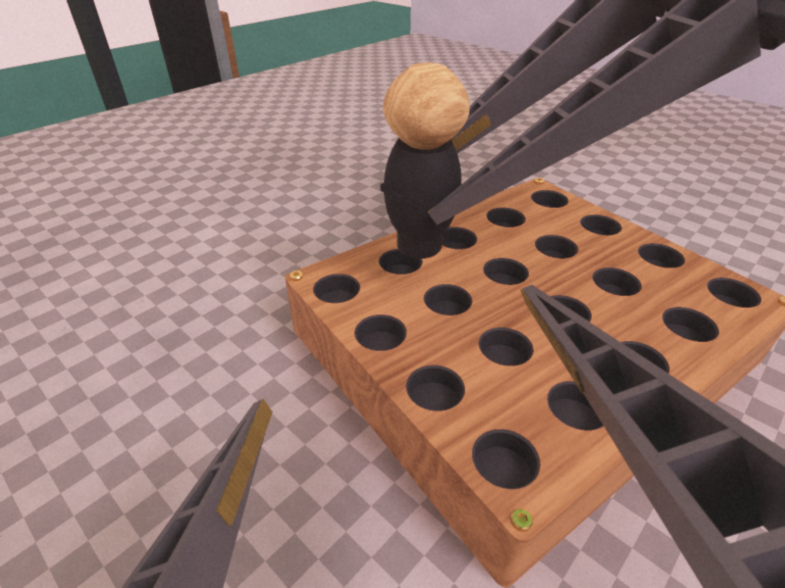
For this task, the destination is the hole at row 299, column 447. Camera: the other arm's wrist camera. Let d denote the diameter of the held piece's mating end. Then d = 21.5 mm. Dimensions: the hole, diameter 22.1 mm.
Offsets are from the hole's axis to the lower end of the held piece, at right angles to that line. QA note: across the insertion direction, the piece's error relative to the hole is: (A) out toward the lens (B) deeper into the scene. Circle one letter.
B
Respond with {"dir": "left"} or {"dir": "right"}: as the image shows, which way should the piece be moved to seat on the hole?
{"dir": "right"}
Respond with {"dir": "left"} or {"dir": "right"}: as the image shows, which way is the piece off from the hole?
{"dir": "left"}
